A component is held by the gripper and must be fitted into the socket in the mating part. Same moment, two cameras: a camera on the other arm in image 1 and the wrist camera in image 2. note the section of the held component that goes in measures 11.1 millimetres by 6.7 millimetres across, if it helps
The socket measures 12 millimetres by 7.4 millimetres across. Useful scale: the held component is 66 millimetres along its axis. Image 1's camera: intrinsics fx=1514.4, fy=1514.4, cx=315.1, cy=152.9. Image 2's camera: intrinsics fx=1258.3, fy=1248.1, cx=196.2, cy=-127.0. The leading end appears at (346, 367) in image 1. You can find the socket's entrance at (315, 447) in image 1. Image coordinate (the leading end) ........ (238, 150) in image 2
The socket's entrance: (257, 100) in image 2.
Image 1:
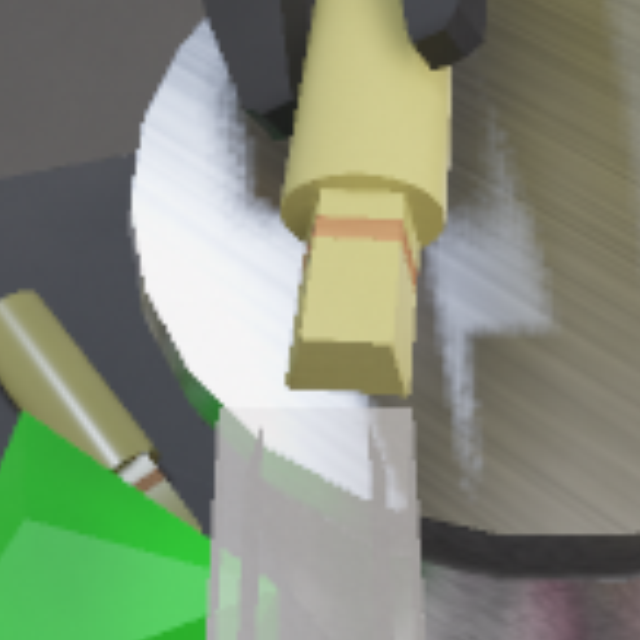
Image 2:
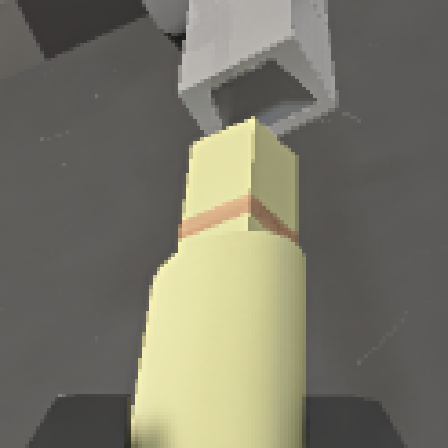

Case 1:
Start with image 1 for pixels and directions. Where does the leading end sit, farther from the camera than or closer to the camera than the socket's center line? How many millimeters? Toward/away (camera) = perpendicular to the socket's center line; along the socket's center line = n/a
Farther, 0.4 mm

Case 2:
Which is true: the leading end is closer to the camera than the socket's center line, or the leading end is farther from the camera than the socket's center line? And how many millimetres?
Farther, 0.4 mm

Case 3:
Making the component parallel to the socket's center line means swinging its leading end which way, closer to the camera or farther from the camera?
Farther

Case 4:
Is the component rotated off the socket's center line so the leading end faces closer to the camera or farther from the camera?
Closer

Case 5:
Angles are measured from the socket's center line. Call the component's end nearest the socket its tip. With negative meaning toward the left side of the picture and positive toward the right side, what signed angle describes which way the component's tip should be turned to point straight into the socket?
+5°

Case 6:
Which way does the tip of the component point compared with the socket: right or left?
Left

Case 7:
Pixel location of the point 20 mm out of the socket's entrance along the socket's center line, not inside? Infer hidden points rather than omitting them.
(315, 265)

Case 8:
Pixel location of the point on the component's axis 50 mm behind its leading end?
(381, 40)

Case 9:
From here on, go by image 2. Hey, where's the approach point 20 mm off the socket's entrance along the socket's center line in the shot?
(257, 194)

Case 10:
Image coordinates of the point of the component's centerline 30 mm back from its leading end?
(221, 359)

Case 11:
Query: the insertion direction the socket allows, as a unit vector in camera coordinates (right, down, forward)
[0.05, -0.31, 0.95]

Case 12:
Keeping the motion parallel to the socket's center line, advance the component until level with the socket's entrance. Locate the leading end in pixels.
(239, 112)

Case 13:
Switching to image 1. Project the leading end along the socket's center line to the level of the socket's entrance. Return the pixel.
(347, 450)

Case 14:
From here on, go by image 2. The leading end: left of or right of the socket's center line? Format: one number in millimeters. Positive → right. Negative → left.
-2.1

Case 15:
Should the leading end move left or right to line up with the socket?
Right
